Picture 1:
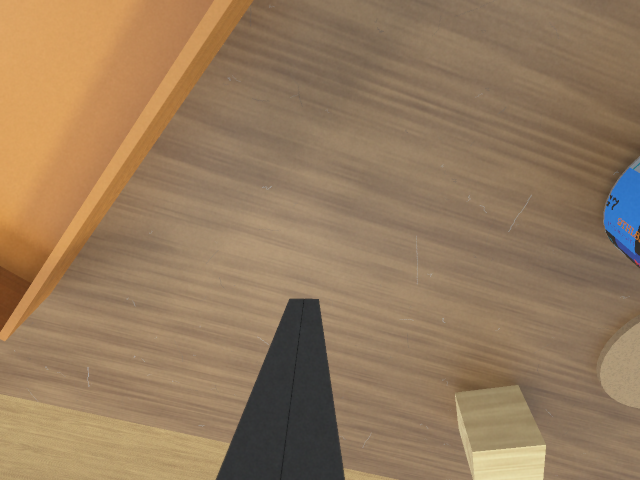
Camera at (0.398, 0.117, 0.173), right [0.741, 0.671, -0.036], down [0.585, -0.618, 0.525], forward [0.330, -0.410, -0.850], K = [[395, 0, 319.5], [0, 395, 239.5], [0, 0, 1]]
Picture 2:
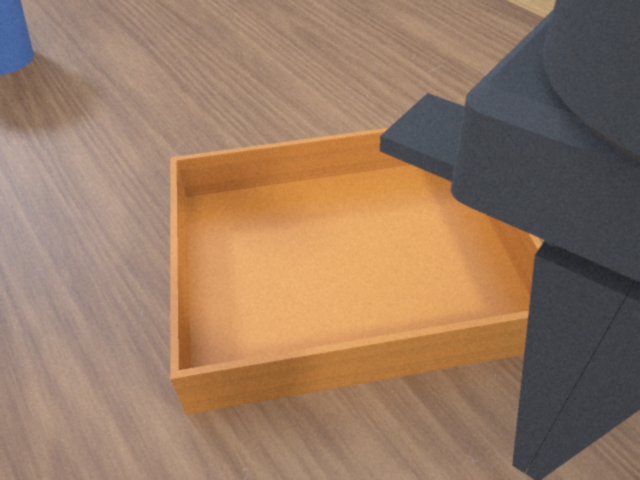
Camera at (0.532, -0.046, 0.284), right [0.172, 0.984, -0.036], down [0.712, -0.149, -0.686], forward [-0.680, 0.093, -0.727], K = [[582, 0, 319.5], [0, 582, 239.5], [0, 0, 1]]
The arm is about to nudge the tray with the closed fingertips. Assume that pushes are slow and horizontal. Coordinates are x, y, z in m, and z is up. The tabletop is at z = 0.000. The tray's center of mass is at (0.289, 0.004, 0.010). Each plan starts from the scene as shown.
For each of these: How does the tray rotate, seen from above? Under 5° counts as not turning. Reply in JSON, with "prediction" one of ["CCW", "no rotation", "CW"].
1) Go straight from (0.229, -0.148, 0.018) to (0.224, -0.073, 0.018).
{"prediction": "CW"}
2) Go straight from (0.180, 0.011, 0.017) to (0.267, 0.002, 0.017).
{"prediction": "no rotation"}
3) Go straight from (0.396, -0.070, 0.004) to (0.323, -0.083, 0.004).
{"prediction": "CW"}
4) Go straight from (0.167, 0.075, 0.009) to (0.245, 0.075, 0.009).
{"prediction": "CW"}
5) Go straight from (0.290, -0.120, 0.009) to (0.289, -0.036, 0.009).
{"prediction": "no rotation"}
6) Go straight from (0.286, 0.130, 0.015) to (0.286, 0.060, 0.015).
{"prediction": "no rotation"}
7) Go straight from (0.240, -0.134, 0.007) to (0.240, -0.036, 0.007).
{"prediction": "CW"}
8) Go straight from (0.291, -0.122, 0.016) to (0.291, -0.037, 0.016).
{"prediction": "no rotation"}
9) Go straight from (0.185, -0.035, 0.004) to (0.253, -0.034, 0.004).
{"prediction": "CCW"}
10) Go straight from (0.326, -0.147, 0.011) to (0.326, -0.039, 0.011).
{"prediction": "CCW"}
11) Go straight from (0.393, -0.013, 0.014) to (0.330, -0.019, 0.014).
{"prediction": "CW"}
